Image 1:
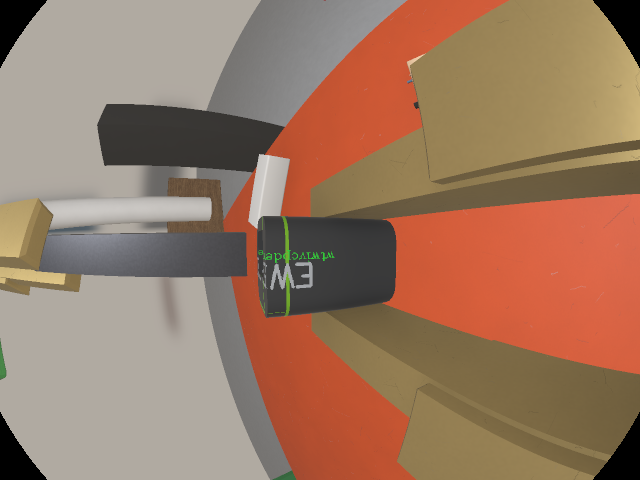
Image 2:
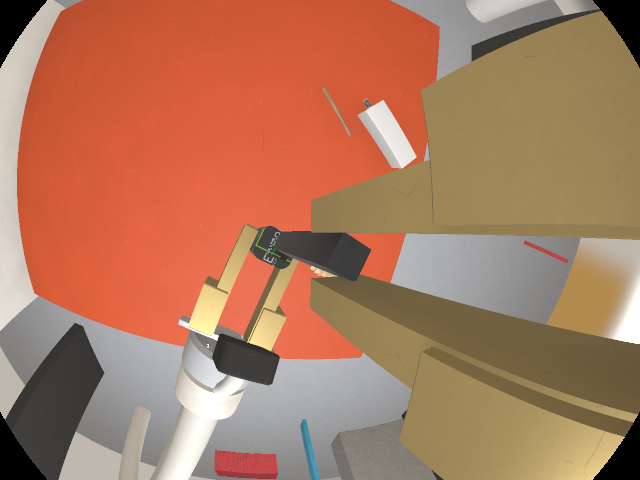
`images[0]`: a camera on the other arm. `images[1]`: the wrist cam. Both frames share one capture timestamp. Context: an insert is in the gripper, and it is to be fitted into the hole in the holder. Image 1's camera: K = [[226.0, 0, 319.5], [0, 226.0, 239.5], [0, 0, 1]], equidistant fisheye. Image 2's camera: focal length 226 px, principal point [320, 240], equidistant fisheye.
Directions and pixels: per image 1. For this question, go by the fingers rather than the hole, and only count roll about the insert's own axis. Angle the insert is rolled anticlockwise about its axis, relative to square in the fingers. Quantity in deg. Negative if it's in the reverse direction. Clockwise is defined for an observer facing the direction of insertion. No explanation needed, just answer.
-29
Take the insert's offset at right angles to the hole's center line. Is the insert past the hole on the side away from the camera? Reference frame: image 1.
Yes
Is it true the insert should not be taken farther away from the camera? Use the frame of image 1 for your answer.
Yes
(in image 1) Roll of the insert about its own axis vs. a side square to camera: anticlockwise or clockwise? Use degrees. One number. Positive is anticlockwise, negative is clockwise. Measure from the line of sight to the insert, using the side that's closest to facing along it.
-6
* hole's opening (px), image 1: [260, 253]
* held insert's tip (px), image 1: [245, 252]
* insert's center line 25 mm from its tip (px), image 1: [174, 253]
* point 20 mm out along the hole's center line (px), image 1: [199, 254]
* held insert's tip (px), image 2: [285, 243]
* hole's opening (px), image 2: [281, 248]
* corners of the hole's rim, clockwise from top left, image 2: [276, 235], [293, 244], [285, 261], [268, 253]
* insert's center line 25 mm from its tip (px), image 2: [294, 246]
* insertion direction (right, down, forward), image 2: [-0.38, -0.03, 0.92]
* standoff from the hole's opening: 4.6 mm
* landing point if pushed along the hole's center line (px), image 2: [283, 243]
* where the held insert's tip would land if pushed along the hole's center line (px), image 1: [259, 252]
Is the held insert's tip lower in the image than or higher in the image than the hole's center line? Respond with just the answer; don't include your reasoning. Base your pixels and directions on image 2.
higher
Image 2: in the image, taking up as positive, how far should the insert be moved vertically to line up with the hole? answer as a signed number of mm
-3.8 mm
